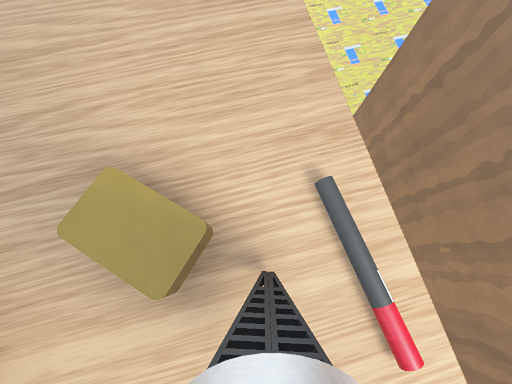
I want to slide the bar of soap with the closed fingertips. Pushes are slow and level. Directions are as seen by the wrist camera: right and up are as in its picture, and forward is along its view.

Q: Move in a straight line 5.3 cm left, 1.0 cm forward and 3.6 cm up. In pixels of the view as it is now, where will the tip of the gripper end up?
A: (199, 225)

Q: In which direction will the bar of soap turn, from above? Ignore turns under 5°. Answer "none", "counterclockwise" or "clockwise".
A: counterclockwise
